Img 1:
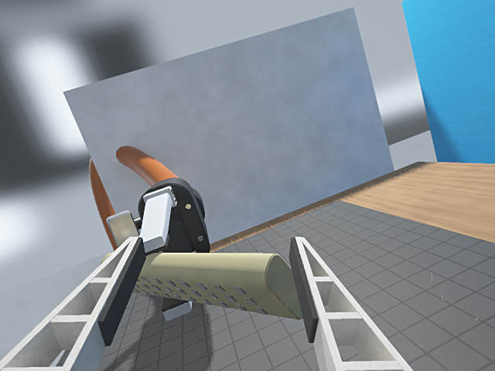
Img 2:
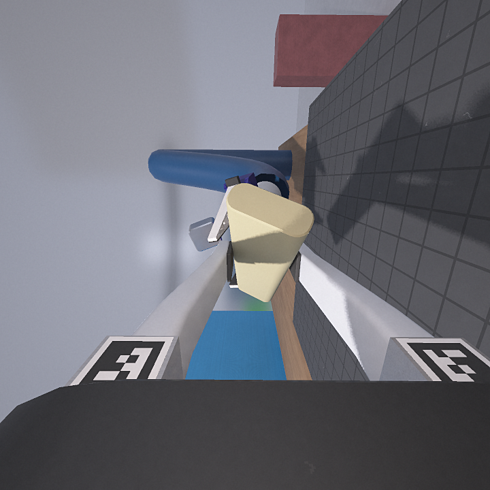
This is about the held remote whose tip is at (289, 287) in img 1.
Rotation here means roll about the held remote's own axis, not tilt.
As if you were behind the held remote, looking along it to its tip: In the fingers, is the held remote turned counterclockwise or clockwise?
Clockwise
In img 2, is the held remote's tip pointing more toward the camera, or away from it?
Away
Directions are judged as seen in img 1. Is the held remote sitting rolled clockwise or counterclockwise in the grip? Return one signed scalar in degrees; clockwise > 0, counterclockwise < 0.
-26
